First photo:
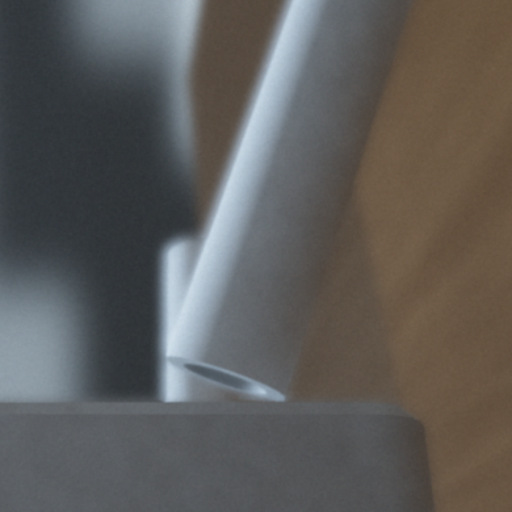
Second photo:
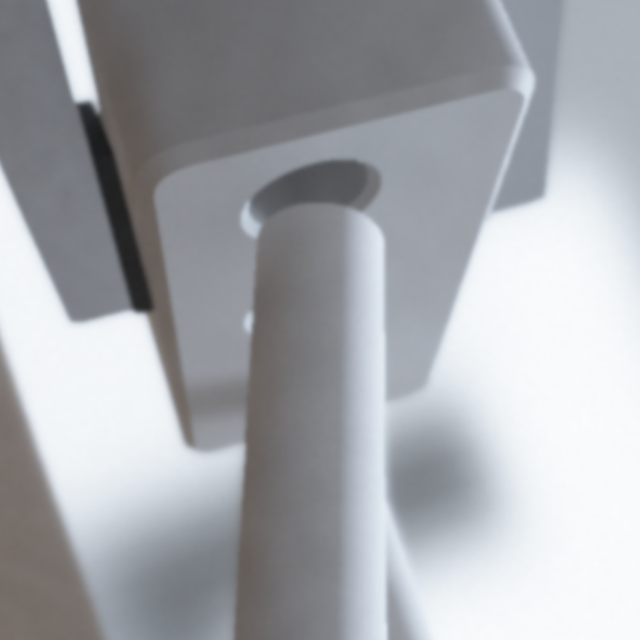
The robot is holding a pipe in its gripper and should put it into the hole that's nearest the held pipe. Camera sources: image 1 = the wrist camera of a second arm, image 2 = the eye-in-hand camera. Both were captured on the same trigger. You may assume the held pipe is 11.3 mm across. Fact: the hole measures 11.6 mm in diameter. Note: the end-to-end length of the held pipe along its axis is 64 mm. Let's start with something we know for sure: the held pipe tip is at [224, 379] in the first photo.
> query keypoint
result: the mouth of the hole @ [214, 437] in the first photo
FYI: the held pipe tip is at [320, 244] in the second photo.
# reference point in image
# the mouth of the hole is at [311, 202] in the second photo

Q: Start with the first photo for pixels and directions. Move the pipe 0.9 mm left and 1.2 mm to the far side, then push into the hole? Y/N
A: No. Swing the pipe's tail end 20° left and 10° to the far side, pivoting on its leading end. Then make that move, and guide it straight in.
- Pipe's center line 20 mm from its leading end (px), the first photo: [293, 176]
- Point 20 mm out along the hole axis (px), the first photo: [211, 234]
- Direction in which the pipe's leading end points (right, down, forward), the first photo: [-0.33, 0.93, -0.19]
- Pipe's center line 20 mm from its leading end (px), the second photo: [314, 439]
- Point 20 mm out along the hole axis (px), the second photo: [382, 397]
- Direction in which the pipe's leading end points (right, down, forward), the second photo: [0.01, -0.85, 0.52]
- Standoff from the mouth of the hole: 4.9 mm
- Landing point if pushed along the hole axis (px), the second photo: [303, 197]
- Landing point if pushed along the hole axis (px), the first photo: [225, 434]
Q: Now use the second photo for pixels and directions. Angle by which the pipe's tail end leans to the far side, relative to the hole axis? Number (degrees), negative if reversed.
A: -15
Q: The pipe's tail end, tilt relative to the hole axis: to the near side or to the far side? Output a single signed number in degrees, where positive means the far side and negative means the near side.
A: -15
